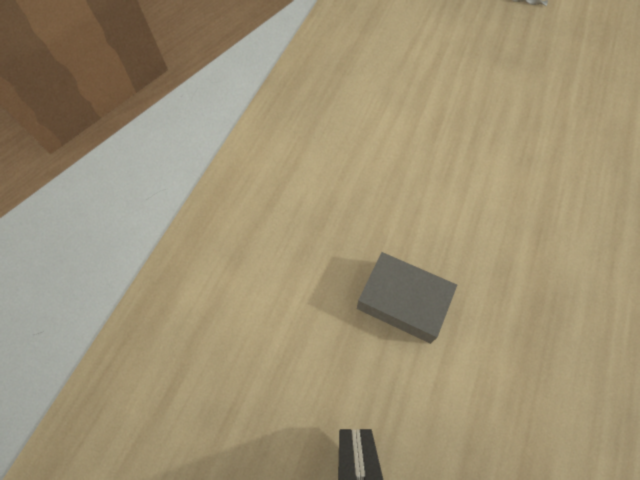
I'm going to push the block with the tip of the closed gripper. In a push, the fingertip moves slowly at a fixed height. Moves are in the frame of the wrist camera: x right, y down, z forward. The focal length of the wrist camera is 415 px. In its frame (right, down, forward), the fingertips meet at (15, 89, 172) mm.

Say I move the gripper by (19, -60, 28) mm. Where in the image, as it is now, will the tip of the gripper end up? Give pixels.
(389, 299)

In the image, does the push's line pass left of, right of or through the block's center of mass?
Left of it

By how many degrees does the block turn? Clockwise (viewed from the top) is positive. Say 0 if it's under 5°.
27

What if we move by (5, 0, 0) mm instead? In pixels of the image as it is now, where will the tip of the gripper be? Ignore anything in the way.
(368, 453)

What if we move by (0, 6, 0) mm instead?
(355, 466)

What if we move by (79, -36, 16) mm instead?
(527, 355)

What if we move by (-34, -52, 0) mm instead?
(274, 327)
